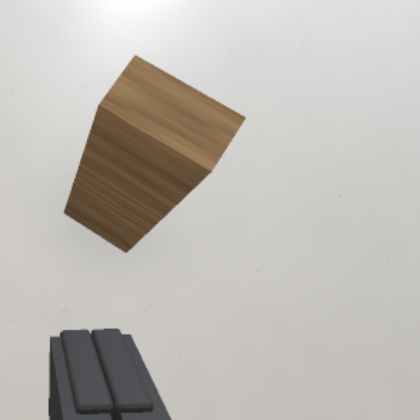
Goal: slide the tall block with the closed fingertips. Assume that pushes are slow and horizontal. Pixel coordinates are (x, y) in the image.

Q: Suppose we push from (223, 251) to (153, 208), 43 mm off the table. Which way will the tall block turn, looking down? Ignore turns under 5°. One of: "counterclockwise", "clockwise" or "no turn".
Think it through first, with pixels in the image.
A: In the image, it goes mostly left.
The center of mass is at (129, 178). Projected to the push's height, it's at (122, 189).
The push's line passes through the center of mass.
Pushing left, through the center of mass, slides it with almost no turn.
Answer: no turn
